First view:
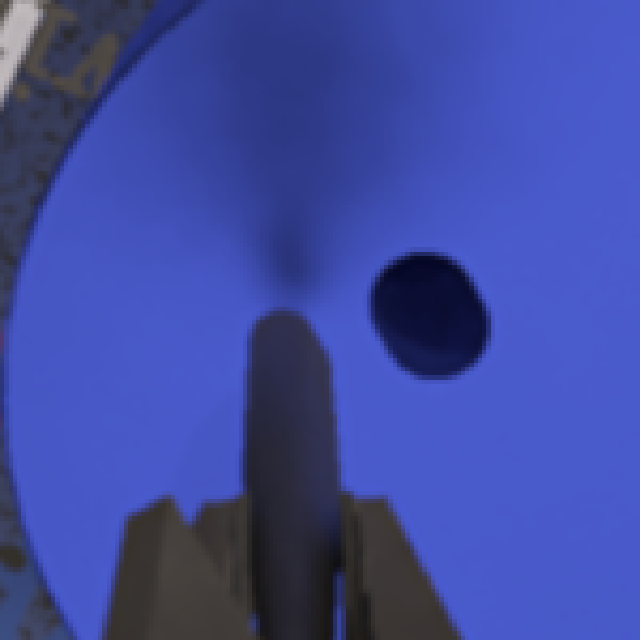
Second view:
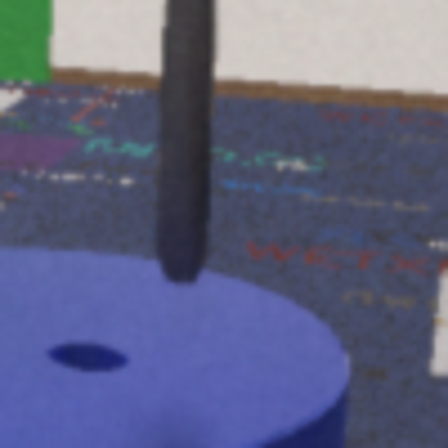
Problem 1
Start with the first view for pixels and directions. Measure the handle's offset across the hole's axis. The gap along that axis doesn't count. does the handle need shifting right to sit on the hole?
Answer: yes

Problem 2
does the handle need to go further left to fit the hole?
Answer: no

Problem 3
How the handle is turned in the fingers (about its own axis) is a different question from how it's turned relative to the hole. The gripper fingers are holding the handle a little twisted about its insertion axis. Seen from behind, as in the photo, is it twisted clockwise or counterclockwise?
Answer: Counterclockwise

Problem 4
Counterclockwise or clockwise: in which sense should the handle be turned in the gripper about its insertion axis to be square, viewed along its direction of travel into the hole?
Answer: Clockwise

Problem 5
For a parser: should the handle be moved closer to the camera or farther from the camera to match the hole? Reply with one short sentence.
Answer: It should be moved farther from the camera.

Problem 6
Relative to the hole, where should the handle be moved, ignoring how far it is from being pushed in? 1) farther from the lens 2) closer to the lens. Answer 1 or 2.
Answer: 1

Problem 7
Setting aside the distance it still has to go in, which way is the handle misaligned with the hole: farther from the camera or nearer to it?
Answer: Nearer
